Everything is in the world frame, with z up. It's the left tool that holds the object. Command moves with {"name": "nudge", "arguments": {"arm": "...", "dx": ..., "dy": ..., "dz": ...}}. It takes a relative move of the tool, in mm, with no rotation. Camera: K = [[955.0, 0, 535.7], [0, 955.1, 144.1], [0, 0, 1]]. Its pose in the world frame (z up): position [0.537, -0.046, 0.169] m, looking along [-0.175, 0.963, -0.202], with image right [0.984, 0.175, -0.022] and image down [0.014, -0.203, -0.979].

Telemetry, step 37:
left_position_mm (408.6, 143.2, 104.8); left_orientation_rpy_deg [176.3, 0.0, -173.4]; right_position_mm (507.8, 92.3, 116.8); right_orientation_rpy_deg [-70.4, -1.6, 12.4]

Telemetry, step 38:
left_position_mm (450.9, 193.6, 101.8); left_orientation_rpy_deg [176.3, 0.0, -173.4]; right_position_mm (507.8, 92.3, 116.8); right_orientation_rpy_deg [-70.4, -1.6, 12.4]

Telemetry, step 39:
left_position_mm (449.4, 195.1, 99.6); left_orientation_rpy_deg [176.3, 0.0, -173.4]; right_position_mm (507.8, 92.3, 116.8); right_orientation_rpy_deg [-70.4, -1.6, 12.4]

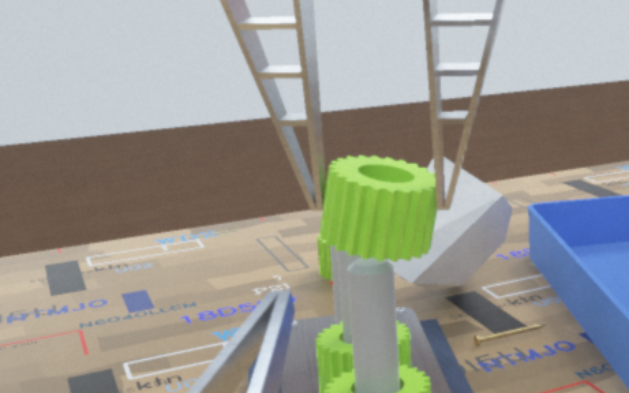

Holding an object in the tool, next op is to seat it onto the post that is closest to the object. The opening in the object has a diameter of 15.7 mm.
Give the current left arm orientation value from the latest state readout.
[176.3, 0.0, -173.4]

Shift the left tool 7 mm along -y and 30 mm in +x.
{"name": "nudge", "arguments": {"arm": "left", "dx": 30.0, "dy": -7.0, "dz": 0.0}}
